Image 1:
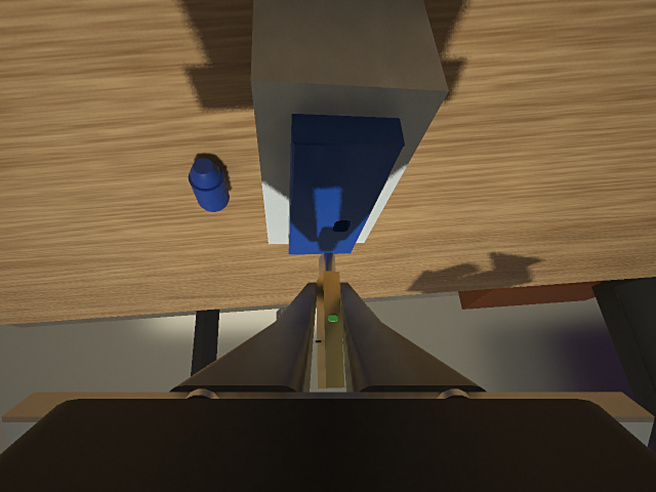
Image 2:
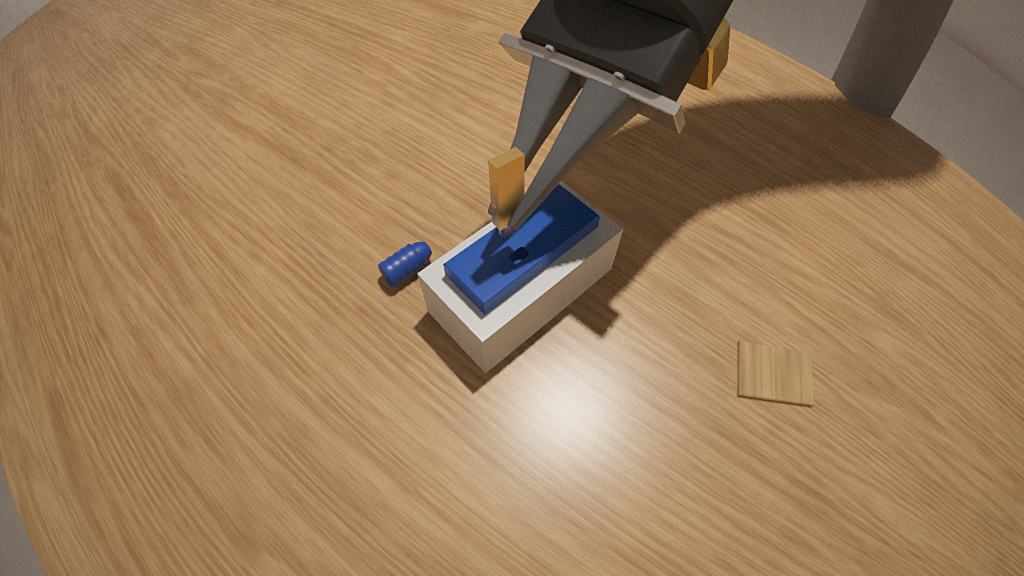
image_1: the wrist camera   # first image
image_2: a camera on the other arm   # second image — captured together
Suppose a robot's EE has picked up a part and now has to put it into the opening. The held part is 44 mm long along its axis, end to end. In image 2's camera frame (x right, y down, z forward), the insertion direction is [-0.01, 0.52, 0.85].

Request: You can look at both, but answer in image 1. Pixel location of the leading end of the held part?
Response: (326, 256)

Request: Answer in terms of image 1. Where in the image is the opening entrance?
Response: (341, 226)

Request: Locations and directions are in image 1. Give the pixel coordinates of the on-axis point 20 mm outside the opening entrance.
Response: (346, 277)

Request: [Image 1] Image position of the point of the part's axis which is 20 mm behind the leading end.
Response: (328, 311)

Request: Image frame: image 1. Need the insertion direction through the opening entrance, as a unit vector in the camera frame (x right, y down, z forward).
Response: [-0.07, -0.92, 0.38]

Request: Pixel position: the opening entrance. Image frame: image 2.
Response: (519, 254)

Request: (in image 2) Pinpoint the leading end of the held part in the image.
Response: (508, 231)

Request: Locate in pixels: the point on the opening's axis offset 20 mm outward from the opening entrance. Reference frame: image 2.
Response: (520, 227)

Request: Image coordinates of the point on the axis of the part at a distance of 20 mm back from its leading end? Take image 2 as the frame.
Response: (507, 200)

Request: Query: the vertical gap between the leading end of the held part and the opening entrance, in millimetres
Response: 11.8

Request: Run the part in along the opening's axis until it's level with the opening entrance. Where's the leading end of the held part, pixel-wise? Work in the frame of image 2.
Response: (508, 247)

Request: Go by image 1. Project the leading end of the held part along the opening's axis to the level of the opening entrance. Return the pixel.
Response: (324, 227)

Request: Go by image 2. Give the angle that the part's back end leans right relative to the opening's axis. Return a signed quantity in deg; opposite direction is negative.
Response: -1

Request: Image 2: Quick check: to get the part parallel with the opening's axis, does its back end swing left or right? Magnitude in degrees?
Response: 1° right

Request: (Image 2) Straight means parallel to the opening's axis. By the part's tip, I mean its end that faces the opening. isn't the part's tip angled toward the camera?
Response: yes

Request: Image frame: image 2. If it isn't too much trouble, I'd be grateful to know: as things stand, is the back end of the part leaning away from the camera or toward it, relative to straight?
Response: Away

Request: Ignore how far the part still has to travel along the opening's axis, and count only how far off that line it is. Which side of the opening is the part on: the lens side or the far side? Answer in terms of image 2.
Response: the far side

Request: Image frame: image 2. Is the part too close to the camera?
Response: No.

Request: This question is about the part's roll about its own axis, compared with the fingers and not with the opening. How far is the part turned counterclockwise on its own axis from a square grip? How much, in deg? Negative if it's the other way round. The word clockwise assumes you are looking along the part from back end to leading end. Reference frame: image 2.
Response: -13

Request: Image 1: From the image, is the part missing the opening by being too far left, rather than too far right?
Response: Yes

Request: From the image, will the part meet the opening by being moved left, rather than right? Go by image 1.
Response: No
